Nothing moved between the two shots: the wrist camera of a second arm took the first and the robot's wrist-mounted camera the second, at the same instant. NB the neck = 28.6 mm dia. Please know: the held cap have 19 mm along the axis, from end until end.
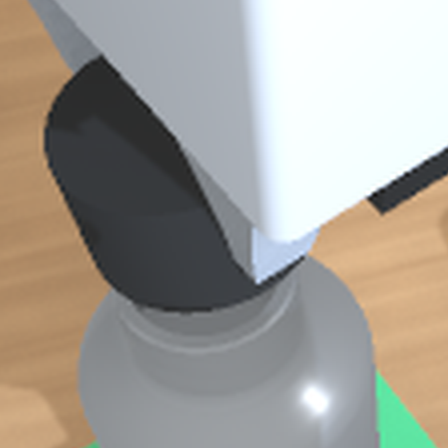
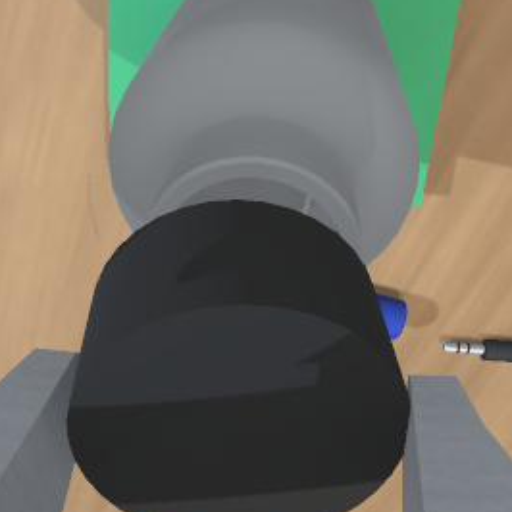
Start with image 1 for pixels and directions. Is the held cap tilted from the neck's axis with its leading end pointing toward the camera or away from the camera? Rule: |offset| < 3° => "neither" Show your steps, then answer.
Leading end at [206, 219]
10 mm back along its center line: [188, 167]
If it were straight, that would be at [194, 170]
The difference has a component of 4.8 px away from the camera
At about 5.8 px/mm, that's 4.8 / 5.8 = 0.8 mm
Its rear end leans asin(0.8 / 10) = 5° that way, so its leading end points toward the camera
=> toward
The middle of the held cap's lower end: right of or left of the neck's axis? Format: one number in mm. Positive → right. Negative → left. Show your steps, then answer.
Leading end at [206, 219], neck at [203, 271]
Gap along the axis ≈ 11.6 mm
Pushed straight on, it lands at [218, 271]
Its miss has a component of 14.5 px right
Scale that way ≈ 6.68 px/mm
Offset = 14.5 / 6.68 = 2.2 mm
=> 2.2
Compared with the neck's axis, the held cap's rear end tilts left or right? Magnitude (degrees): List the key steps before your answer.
Leading end at [206, 219]
10 mm back along its center line: [188, 167]
If it were straight, that would be at [194, 170]
The difference has a component of 5.5 px left
At about 7.45 px/mm, that's 5.5 / 7.45 = 0.7 mm
Its rear end leans asin(0.7 / 10) = 4° that way, so its leading end points right
=> left, 4°
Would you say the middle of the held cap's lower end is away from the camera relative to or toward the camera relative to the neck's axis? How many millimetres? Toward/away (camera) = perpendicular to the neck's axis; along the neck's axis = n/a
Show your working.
Image 1: leading end at [206, 219], neck at [203, 271]
Image 2: leading end at [234, 325], neck at [252, 257]
Let g be the gap along the axis, d the offset away from image 1's camera, and s the offset to the right in image 1
s ≈ 2.2 mm
In image 1 it looks 6.7 mm out along the axis: 0.62 g + 0.78 d - 0.01 s = 6.7
In image 2 it looks -1.2 mm across the axis (right is positive): 0.96 d - 0.29 s = -1.2
Solving: g = 11.6 mm, d = -0.6 mm
=> toward, 0.6 mm
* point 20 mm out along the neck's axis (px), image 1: [180, 178]
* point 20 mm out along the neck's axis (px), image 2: [241, 363]
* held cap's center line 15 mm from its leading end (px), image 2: [238, 415]
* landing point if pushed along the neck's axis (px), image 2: [241, 268]
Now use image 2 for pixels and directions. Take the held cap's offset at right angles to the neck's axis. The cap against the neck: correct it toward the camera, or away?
toward the camera
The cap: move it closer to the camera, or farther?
Closer
